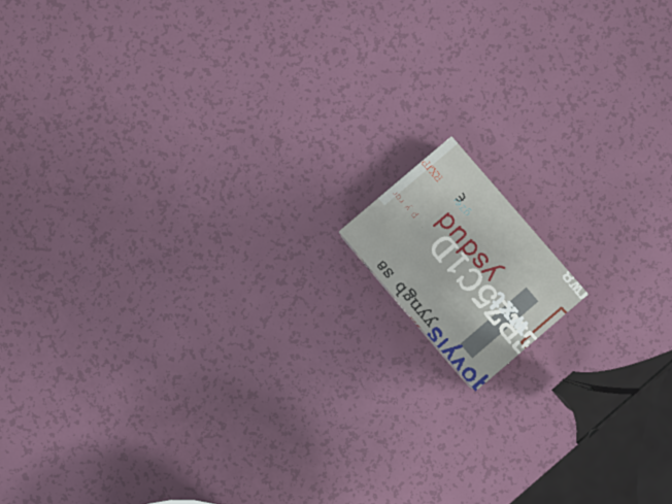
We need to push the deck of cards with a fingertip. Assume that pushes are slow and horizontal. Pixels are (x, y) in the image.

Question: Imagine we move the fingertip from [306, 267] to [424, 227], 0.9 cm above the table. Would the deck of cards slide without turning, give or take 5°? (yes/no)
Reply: no
